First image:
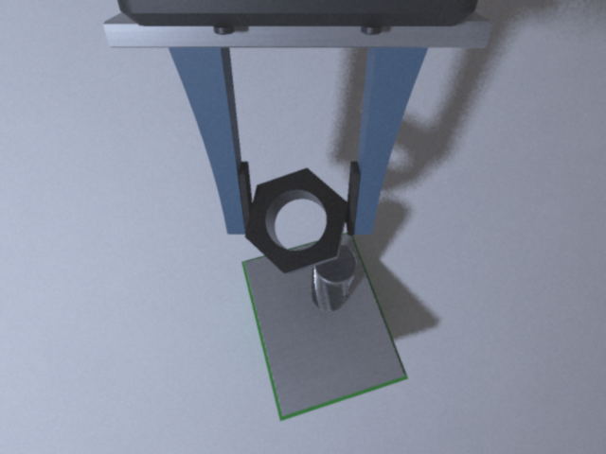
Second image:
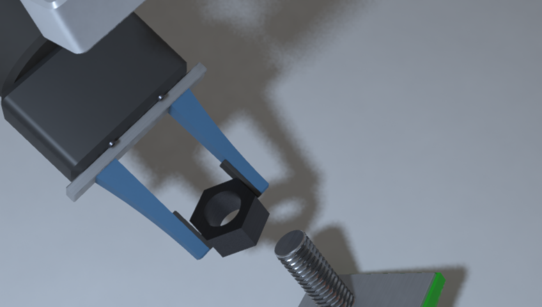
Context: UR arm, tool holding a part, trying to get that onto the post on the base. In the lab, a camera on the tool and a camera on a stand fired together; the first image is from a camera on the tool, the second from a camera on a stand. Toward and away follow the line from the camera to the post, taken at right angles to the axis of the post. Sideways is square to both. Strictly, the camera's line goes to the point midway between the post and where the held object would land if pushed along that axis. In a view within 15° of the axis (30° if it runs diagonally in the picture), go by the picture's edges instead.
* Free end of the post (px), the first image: (335, 262)
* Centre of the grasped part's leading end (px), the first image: (301, 225)
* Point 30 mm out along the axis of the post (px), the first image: (340, 234)
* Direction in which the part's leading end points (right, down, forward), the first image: [0.11, 0.12, 0.99]
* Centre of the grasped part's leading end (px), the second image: (237, 226)
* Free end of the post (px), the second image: (288, 242)
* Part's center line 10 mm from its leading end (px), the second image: (228, 215)
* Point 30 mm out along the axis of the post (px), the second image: (256, 202)
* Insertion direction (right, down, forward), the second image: [0.55, 0.72, 0.42]
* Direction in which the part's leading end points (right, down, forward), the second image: [0.42, 0.58, 0.70]
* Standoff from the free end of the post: 26.5 mm
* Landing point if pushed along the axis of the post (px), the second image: (266, 260)
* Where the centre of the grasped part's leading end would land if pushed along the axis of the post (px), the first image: (302, 251)
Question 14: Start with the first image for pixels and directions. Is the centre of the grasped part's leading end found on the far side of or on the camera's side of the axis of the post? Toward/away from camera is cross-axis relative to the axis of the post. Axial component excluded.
Far side
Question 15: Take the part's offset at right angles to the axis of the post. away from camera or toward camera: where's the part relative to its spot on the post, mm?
away from camera, 3.9 mm
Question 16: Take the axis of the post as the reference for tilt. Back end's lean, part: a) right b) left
b
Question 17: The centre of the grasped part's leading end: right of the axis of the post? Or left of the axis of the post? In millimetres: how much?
14.7 mm left
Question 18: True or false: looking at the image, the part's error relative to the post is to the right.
False
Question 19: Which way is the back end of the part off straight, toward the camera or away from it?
Toward the camera, by 19°.
